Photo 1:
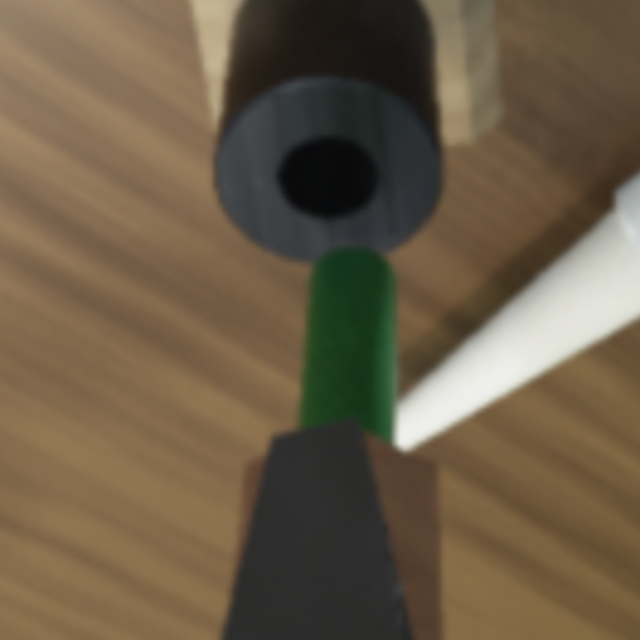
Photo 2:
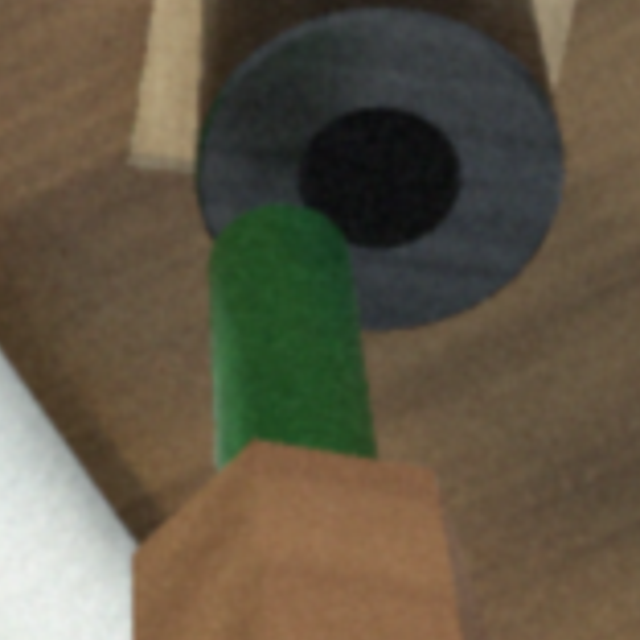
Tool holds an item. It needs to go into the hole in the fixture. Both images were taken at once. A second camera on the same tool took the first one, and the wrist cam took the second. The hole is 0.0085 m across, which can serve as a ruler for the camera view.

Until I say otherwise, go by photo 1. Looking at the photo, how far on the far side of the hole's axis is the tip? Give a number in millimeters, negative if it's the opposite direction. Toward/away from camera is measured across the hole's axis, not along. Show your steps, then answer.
Photo 1: tip at (352,282), hole at (328,178)
Photo 2: tip at (279,267), hole at (379,178)
Let g be the gap along the axis, d the offset away from photo 1's camera, and s the offset to the right in photo 1
s ≈ 2.1 mm
In photo 1 it looks 8.2 mm out along the axis: 0.58 g + 0.81 d - 0.01 s = 8.2
In photo 2 it looks 4.0 mm out along the axis: 0.5 g - 0.31 d + 0.81 s = 4.0
Solving: g = 7.5 mm, d = 4.7 mm
=> 4.7
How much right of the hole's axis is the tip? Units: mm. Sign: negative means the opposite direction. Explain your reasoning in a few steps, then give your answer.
Tip at (352,282), hole at (328,178)
Gap along the axis ≈ 7.4 mm
Pushed straight in, it lands at (353,225)
Its miss has a component of 25.8 px right
Scale that way ≈ 12.01 px/mm
Offset = 25.8 / 12.01 = 2.1 mm
=> 2.1
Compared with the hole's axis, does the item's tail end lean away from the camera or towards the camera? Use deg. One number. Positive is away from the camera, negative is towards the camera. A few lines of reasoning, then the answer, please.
If it were straight, the item would be seen about 39° from end-on
It's seen about 37° from end-on
Its tail end leans 39 - 37 = 2° towards the camera, so its tip points away from the camera
=> -2
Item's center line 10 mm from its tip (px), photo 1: (349,362)
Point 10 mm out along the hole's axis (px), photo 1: (326,254)
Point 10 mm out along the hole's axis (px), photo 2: (387,282)
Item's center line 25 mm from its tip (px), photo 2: (308,586)
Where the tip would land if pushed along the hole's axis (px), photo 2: (278,191)
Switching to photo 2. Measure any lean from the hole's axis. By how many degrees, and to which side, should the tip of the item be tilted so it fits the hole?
2° to the right
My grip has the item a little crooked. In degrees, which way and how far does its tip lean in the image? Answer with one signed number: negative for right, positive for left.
2°
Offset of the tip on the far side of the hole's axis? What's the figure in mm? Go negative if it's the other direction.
0.5
